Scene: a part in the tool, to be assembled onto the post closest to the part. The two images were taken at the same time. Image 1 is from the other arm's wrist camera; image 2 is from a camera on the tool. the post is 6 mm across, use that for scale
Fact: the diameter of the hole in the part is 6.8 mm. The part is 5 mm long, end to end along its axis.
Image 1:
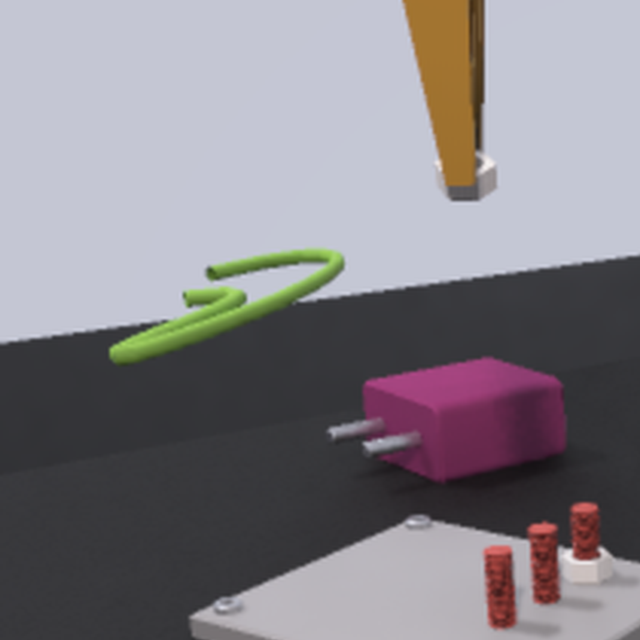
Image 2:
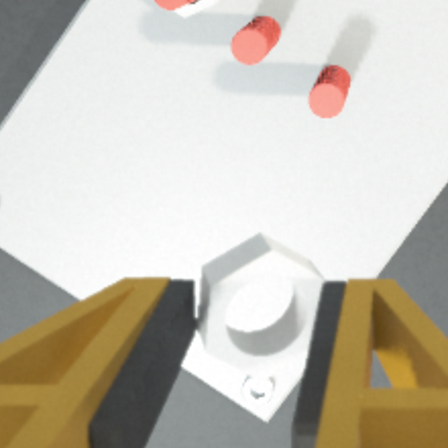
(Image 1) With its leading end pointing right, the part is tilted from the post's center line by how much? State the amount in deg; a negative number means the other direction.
1

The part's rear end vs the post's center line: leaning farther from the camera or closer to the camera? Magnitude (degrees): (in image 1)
closer, 21°

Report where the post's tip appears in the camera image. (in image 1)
[497, 549]

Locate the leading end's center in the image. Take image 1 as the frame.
[467, 188]

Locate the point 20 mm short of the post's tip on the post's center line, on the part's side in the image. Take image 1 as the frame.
[491, 454]

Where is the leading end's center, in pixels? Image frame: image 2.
[254, 292]

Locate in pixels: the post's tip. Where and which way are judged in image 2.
[326, 101]

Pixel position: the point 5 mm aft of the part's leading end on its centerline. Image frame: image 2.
[267, 316]

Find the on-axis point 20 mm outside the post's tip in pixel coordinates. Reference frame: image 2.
[313, 132]

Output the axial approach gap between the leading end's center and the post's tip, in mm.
71.1 mm

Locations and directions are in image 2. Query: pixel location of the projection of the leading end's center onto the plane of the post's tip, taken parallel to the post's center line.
[326, 107]

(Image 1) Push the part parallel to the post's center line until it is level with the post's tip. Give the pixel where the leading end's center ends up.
[492, 549]
